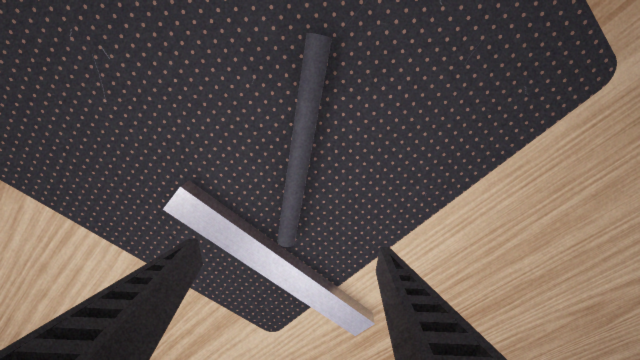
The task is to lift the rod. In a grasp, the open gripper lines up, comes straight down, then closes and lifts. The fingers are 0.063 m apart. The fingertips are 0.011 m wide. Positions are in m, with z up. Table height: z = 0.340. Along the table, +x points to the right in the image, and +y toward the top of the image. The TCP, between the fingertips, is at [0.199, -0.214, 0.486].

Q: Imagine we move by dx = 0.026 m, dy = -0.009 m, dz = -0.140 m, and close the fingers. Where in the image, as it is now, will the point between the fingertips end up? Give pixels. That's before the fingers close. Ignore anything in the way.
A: [339, 155]

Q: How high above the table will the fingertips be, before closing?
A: 0.006 m

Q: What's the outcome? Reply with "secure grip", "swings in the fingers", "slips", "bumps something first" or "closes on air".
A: bumps something first

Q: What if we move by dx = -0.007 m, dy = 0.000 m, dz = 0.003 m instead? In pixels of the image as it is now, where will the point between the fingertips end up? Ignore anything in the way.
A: [268, 261]

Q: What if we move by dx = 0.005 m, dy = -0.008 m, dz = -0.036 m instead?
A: [309, 218]
